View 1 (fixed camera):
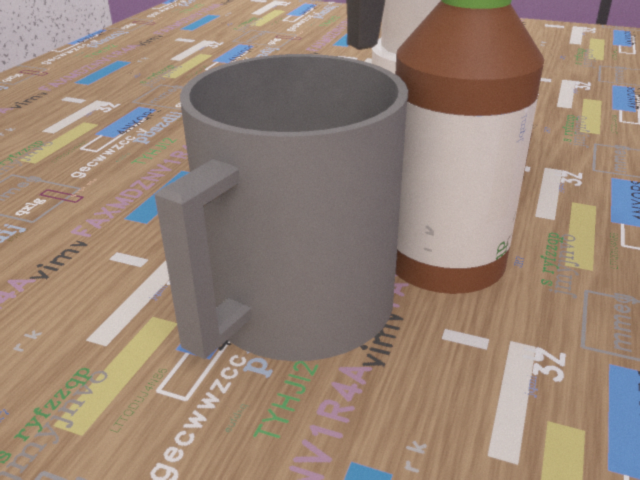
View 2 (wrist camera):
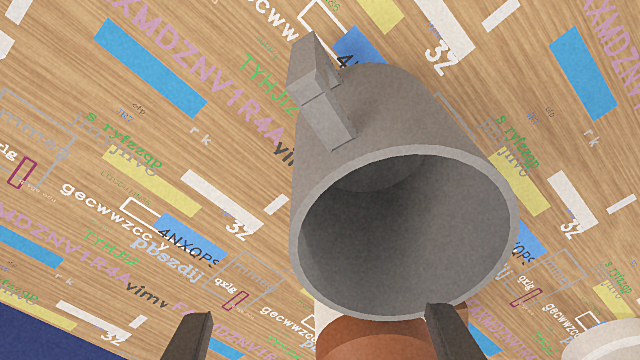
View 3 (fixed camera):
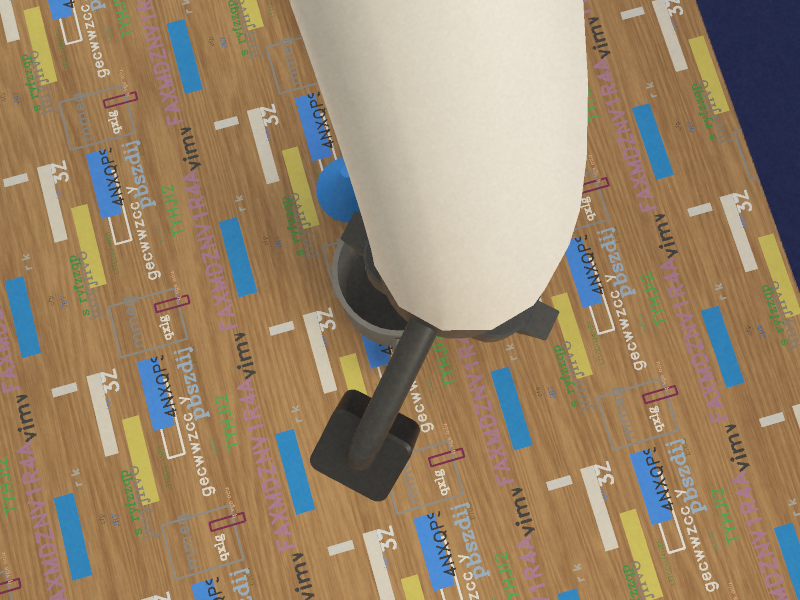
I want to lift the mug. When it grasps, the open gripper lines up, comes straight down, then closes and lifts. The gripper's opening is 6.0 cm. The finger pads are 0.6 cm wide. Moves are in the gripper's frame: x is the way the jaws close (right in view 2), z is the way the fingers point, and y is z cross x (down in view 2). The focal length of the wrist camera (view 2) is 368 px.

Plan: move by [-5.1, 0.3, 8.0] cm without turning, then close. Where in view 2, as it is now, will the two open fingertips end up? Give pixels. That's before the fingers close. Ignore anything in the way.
[140, 181] and [269, 177]

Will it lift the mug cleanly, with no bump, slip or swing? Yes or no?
No

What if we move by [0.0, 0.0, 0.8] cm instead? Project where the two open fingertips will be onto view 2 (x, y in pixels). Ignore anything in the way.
[218, 294] and [417, 286]

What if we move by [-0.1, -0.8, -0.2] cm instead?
[200, 303] and [425, 294]

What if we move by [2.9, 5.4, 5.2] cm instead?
[315, 296] and [440, 291]
